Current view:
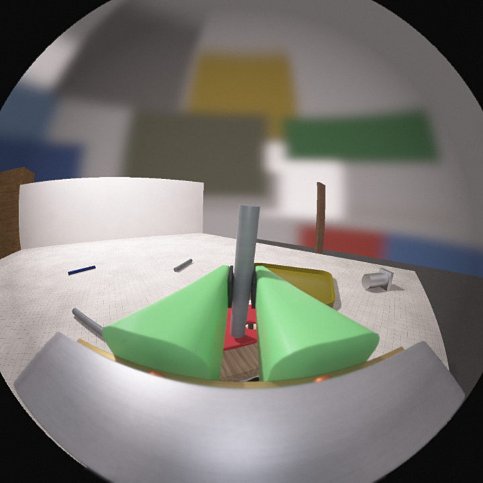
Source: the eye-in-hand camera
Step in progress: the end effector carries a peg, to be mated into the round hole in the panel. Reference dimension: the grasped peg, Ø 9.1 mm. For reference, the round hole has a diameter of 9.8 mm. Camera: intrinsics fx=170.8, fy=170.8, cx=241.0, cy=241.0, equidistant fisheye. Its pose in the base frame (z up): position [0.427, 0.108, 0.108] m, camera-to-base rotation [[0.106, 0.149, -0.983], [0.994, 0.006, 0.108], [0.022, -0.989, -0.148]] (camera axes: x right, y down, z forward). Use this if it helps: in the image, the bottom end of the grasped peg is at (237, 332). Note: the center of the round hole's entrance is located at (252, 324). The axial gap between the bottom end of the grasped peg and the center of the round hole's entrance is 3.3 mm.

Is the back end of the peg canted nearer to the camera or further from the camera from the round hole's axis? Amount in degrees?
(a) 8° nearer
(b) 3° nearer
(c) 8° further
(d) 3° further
a
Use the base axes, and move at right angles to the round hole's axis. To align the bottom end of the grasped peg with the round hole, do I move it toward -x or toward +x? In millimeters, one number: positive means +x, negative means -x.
-12
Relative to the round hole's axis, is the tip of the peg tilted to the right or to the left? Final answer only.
Left
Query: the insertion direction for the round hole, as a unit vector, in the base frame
[0.00, 0.00, -1.00]
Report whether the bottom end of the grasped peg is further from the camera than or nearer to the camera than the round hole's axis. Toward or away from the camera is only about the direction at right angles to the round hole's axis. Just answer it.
Nearer
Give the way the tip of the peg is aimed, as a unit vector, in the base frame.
[-0.15, -0.04, -0.99]
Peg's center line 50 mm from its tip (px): (244, 258)
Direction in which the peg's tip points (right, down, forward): [-0.08, 0.95, 0.29]
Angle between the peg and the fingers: 91°
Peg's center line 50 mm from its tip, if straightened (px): (238, 253)
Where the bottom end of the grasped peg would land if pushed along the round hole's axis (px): (237, 336)
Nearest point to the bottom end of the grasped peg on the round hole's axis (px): (252, 320)
